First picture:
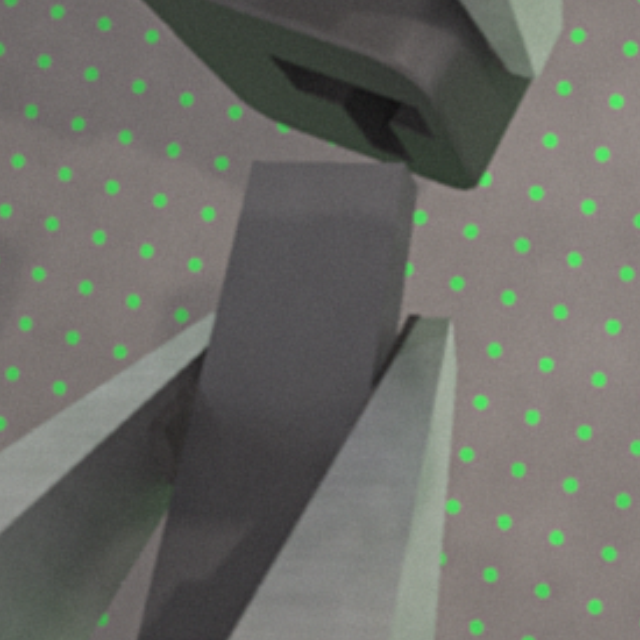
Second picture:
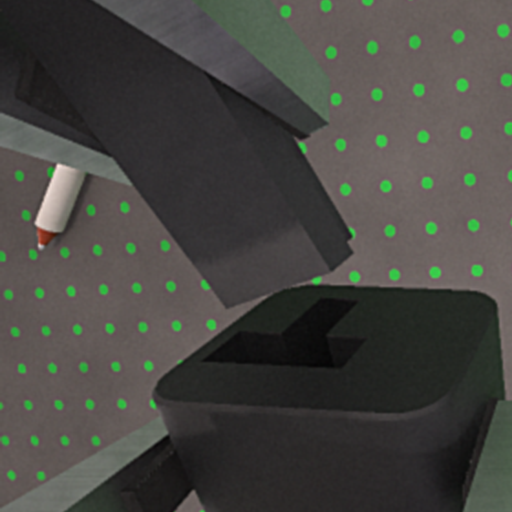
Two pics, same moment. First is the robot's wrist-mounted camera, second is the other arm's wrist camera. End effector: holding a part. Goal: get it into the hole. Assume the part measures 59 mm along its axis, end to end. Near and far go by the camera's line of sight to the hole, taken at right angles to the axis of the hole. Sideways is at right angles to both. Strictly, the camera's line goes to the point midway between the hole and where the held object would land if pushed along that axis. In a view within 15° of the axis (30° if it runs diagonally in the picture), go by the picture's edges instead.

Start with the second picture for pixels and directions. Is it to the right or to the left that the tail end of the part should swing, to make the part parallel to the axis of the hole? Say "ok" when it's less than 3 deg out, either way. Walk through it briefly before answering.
Leading end at (312, 264)
30 mm back along its center line: (203, 97)
If it were straight, that would be at (266, 84)
The difference has a component of 66.2 px to the left
At about 7.41 px/mm, that's 66.2 / 7.41 = 8.9 mm
Its tail end leans asin(8.9 / 30) = 17° that way, so its leading end points to the right
Answer: right
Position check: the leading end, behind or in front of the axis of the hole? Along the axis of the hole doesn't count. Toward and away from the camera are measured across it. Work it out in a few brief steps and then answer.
The second picture: leading end at (312, 264), hole at (309, 328)
The first picture: leading end at (354, 193), hole at (370, 121)
Let g be the gap along the axis, d the offset away from the second picture's camera, and s the offset to the right in the second picture
s ≈ 3.1 mm
In the second picture it looks 11.0 mm out along the axis: 0.9 g + 0.44 d - 0.01 s = 11.0
In the first picture it looks 3.3 mm across the axis (right is positive): 0.9 d - 0.43 s = 3.3
Solving: g = 9.7 mm, d = 5.1 mm
Answer: behind
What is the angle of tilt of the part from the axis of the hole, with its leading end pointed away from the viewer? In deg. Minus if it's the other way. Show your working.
If it were straight, the part would be seen about 69° from end-on
It's seen about 81° from end-on
Its tail end leans 81 - 69 = 12° away from the viewer, so its leading end points toward the viewer
Answer: -12
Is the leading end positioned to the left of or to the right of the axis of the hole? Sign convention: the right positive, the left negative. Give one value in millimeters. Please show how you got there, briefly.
Leading end at (312, 264), hole at (309, 328)
Gap along the axis ≈ 9.8 mm
Pushed straight in, it lands at (324, 312)
Its miss has a component of 18.6 px to the right
Scale that way ≈ 6.06 px/mm
Offset = 18.6 / 6.06 = 3.1 mm
Answer: 3.1
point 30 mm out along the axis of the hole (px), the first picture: (263, 301)
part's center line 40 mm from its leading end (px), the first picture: (306, 466)
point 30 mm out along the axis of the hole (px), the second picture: (262, 157)
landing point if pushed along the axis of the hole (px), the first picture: (384, 140)
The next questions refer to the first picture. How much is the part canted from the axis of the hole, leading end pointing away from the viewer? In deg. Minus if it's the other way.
11
